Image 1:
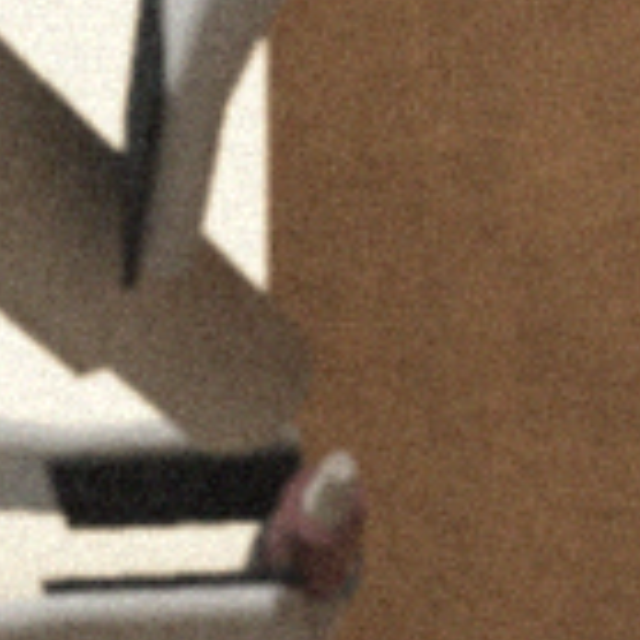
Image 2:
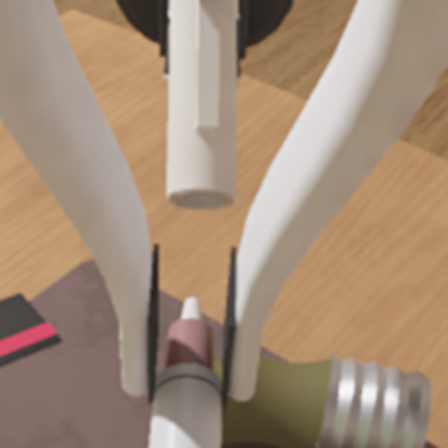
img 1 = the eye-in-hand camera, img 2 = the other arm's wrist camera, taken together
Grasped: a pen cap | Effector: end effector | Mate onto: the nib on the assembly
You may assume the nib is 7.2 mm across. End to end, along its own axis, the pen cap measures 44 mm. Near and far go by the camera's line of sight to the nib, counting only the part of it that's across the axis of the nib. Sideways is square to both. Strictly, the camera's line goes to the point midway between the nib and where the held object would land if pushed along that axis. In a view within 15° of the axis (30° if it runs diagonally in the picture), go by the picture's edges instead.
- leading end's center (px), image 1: (244, 383)
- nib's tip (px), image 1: (340, 467)
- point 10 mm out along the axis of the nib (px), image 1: (363, 404)
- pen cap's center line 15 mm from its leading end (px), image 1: (135, 283)
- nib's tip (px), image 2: (192, 303)
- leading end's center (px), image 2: (201, 200)
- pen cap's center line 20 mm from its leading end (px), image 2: (202, 82)
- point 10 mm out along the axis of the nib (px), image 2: (194, 259)
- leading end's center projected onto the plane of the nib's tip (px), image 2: (199, 259)
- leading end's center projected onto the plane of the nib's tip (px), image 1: (221, 471)

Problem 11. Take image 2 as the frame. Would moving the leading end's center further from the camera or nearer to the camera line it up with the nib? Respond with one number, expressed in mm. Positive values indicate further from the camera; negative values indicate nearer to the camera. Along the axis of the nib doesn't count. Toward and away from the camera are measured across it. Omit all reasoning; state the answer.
8.8

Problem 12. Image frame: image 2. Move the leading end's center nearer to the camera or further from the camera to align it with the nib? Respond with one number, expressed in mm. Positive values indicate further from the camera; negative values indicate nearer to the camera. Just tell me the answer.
8.8

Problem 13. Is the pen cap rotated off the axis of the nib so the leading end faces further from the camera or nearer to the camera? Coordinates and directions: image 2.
further

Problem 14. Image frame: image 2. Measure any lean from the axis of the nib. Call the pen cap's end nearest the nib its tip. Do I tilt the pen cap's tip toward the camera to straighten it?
Yes.

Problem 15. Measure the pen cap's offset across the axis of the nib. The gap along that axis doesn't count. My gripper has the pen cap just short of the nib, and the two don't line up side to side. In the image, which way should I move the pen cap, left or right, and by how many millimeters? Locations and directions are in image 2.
Left, 0.7 mm

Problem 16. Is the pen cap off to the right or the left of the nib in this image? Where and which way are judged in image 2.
The right
